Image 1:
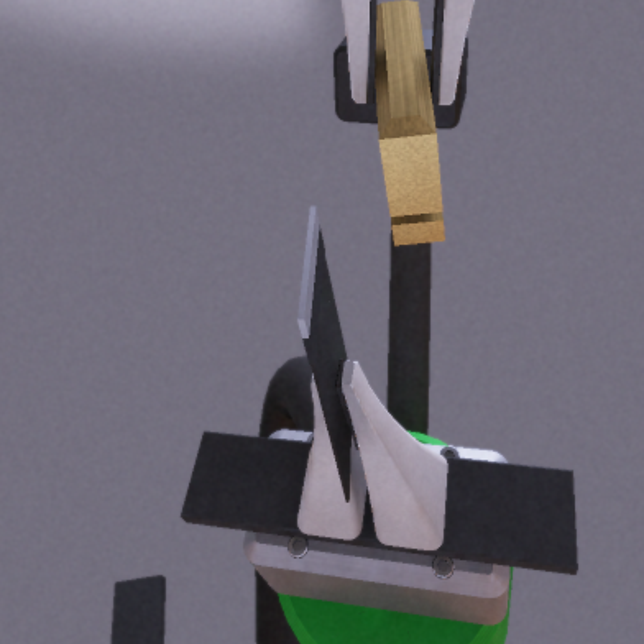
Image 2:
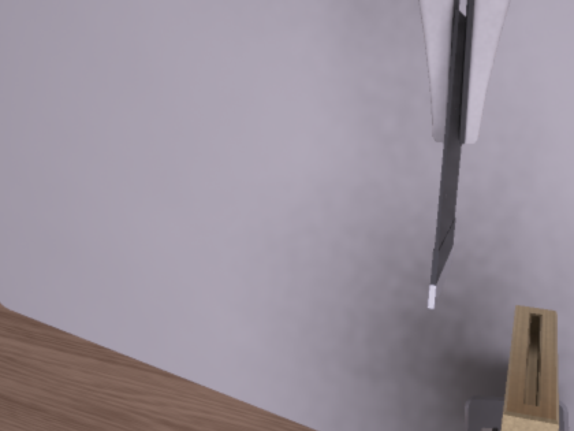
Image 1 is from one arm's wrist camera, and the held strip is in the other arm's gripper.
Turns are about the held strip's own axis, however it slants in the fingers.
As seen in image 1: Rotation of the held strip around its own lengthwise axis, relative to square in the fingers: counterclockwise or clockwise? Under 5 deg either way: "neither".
Counterclockwise
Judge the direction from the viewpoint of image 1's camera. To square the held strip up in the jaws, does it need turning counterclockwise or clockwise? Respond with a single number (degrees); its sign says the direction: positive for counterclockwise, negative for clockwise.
-8
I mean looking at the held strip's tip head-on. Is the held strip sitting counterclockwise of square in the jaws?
Yes
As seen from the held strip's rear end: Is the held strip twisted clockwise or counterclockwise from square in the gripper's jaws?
Clockwise
